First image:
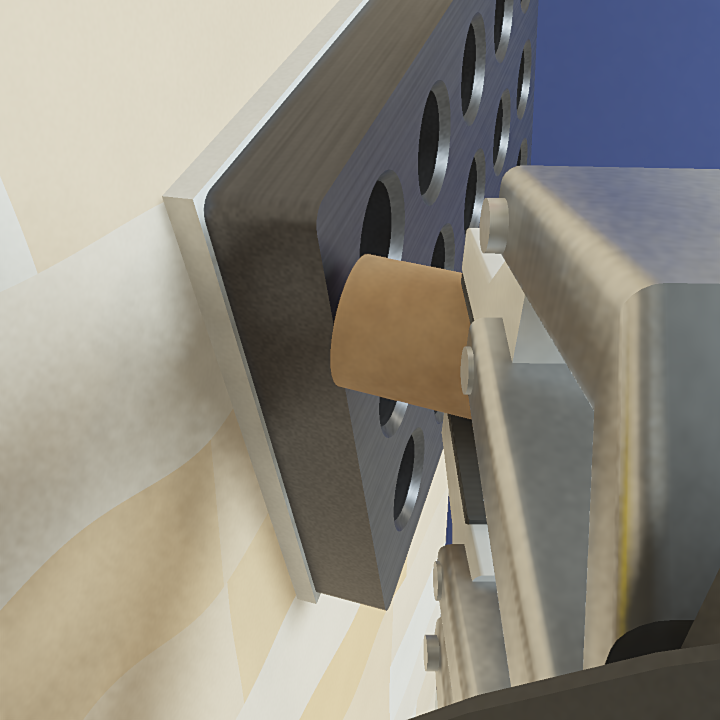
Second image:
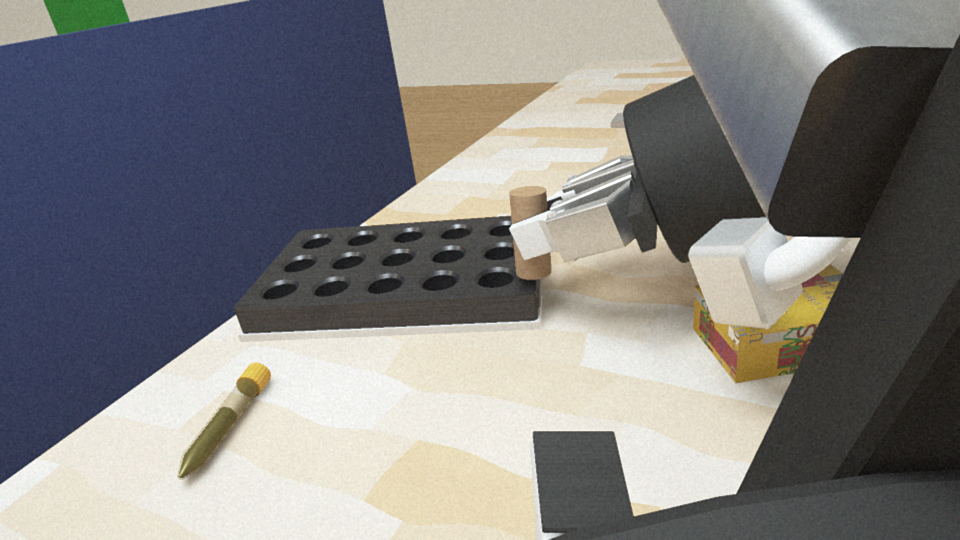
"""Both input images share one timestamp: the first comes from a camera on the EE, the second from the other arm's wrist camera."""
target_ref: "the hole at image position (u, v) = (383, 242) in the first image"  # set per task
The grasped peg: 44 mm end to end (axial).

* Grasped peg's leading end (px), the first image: (354, 320)
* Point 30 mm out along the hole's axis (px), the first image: (578, 264)
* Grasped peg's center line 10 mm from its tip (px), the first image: (424, 336)
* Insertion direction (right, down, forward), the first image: [-0.94, -0.15, 0.31]
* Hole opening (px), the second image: (495, 277)
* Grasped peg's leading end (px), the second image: (533, 272)
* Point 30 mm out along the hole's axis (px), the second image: (489, 226)
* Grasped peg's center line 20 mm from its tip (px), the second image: (531, 236)
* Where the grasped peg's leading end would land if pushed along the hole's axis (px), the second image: (534, 276)
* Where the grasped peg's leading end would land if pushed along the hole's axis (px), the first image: (336, 318)

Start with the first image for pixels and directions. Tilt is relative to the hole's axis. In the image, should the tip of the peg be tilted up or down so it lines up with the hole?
down

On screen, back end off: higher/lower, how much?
Lower, 4°

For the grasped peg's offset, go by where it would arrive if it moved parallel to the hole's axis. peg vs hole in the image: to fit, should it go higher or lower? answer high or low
high

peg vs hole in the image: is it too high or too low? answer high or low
low

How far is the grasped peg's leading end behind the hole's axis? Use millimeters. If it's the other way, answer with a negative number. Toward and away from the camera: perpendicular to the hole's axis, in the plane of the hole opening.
-17

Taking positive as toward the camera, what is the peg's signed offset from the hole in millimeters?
+17 mm

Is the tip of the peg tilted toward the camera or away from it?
toward

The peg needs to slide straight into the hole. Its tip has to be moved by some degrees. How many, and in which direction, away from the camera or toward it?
3 degrees, away from the camera.
